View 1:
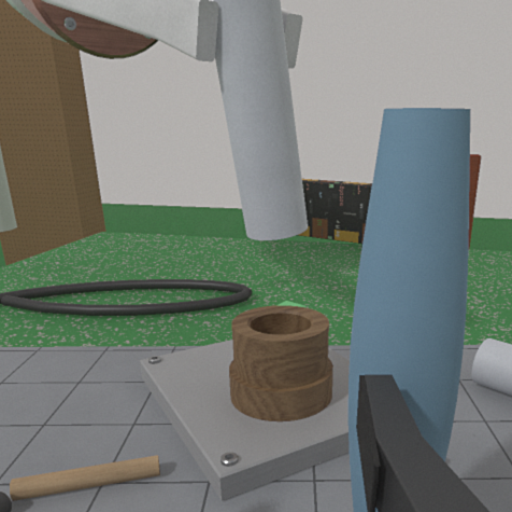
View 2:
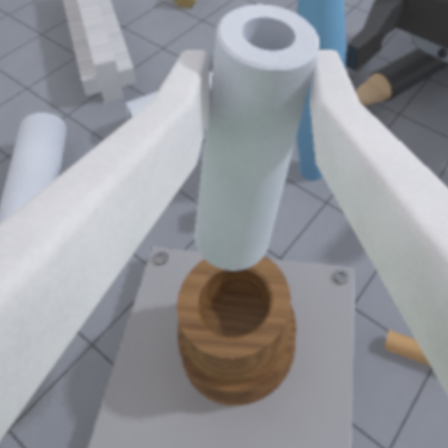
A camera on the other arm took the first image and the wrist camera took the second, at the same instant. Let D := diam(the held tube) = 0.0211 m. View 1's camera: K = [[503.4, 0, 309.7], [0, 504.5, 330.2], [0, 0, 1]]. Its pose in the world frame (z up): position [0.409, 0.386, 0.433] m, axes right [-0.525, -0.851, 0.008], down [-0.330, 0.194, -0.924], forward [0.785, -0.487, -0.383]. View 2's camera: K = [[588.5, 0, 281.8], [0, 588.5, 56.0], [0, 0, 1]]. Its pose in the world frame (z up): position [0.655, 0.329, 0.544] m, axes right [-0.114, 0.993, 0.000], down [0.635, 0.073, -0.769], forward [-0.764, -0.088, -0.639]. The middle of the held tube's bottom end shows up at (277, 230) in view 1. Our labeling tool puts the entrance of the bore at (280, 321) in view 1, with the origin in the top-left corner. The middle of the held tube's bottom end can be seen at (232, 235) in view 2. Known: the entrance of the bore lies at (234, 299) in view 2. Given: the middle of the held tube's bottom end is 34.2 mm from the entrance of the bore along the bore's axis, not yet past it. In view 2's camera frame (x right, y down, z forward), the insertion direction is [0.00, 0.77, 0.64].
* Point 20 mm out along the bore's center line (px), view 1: (279, 269)
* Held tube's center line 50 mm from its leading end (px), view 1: (252, 67)
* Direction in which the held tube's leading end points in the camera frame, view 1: [0.12, 0.88, 0.47]
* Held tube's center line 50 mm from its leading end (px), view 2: (254, 111)
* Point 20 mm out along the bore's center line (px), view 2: (230, 265)
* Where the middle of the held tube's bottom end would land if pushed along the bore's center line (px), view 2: (238, 297)
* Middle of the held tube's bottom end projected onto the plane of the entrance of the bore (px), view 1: (278, 322)
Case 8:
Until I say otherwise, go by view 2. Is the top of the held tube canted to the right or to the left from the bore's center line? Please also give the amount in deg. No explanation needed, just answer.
Right, 9 deg
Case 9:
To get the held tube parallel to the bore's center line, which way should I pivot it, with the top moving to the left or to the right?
Left
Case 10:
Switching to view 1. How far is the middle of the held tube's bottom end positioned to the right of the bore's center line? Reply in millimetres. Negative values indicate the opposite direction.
-0.7
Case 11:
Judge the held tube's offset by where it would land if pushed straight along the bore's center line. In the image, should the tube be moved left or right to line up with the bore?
Right
